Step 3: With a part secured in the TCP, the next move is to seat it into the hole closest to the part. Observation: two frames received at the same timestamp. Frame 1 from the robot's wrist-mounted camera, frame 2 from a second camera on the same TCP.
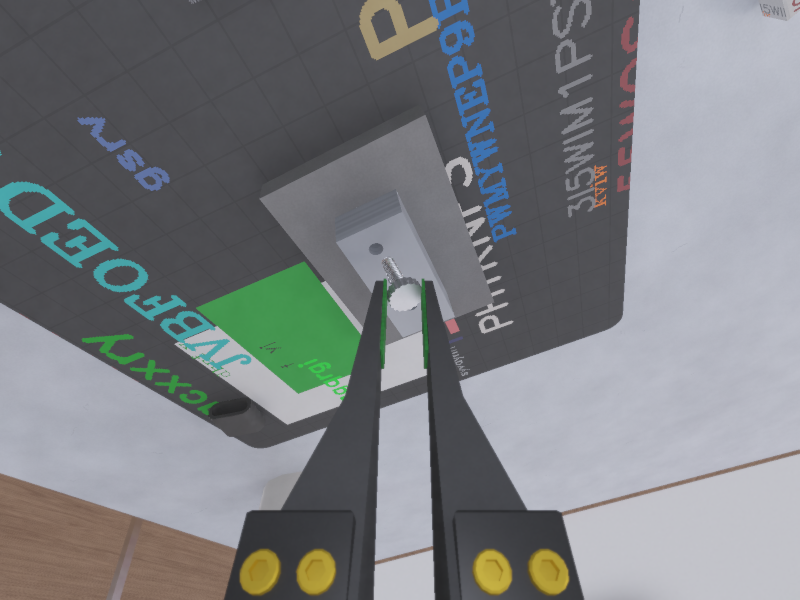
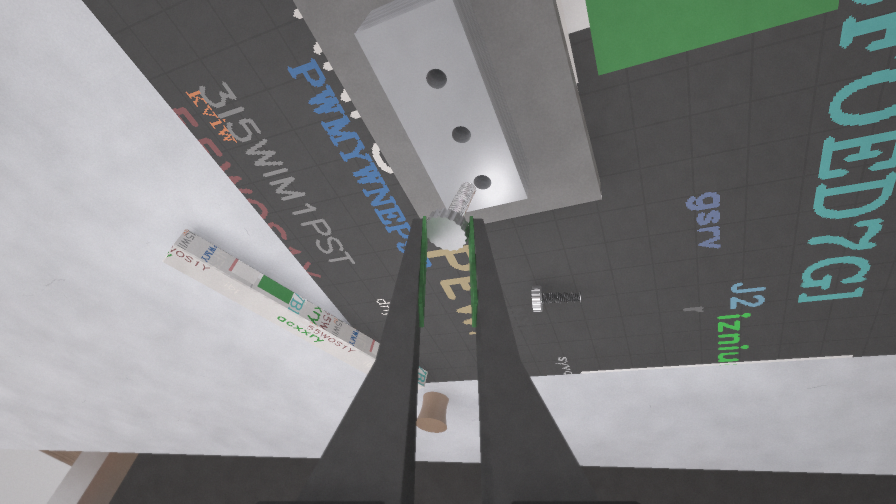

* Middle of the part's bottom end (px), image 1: (387, 261)
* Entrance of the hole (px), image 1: (376, 249)
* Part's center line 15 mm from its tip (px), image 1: (401, 287)
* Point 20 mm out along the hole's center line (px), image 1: (382, 284)
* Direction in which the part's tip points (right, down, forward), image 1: [-0.33, -0.66, 0.67]
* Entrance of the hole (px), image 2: (482, 182)
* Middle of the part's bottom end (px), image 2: (468, 188)
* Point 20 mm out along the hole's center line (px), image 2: (475, 226)
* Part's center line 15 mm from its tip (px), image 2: (451, 221)
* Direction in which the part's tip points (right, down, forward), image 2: [0.33, -0.68, 0.65]
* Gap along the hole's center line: 5.8 mm
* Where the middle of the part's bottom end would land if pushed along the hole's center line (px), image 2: (470, 176)
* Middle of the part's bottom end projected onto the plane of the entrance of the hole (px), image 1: (385, 252)
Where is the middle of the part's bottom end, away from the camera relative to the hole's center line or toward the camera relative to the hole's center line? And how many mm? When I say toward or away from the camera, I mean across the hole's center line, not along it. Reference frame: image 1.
Away, 2.2 mm
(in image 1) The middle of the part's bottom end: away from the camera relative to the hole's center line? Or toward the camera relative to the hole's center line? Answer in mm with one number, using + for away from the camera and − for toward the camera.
2.2
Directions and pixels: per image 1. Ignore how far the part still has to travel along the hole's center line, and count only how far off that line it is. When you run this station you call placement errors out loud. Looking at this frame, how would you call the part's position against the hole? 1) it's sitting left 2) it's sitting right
2
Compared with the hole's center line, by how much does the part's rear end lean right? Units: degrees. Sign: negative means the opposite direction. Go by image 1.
11
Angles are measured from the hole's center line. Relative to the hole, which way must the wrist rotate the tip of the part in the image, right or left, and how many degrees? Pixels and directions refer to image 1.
Right, 11 degrees
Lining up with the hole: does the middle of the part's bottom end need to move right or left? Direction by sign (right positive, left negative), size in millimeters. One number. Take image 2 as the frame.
3.7
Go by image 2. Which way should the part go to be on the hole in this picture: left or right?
right
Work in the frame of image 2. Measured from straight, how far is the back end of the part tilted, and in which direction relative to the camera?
2°, away from the camera
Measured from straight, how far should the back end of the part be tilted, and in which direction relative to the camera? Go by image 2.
2°, toward the camera
